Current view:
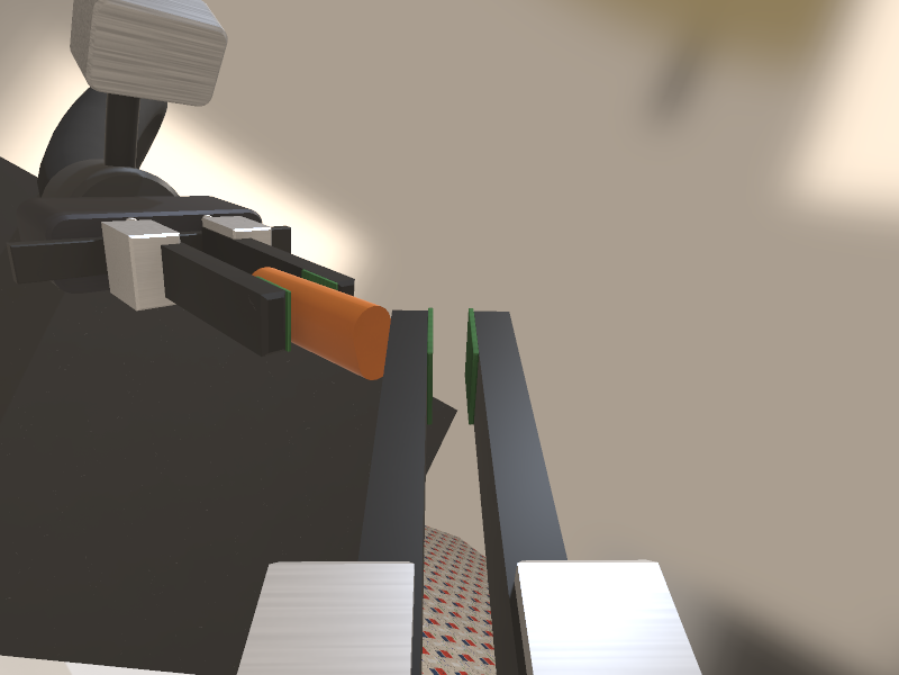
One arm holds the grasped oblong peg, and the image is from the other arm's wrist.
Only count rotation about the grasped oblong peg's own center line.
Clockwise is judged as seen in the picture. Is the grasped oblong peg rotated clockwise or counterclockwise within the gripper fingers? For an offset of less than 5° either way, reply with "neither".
counterclockwise
